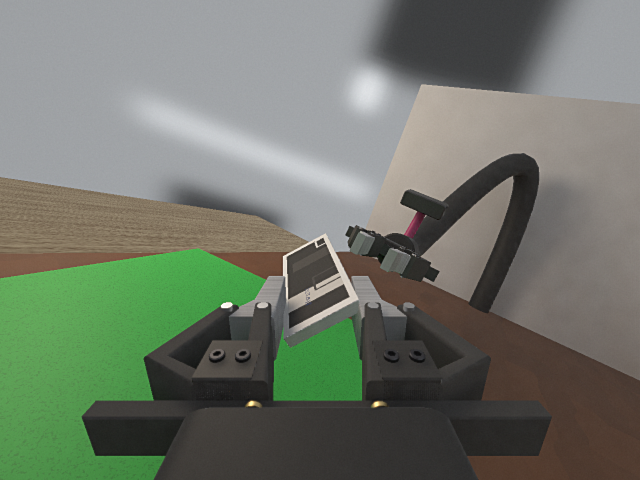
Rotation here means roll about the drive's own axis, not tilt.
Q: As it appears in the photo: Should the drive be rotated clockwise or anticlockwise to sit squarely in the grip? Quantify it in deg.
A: 27 deg clockwise

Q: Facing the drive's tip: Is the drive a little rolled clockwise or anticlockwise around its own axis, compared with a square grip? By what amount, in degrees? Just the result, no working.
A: 27 deg clockwise

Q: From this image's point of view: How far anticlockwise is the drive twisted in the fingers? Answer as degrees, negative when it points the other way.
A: +27

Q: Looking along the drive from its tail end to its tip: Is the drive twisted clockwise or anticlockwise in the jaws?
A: anticlockwise
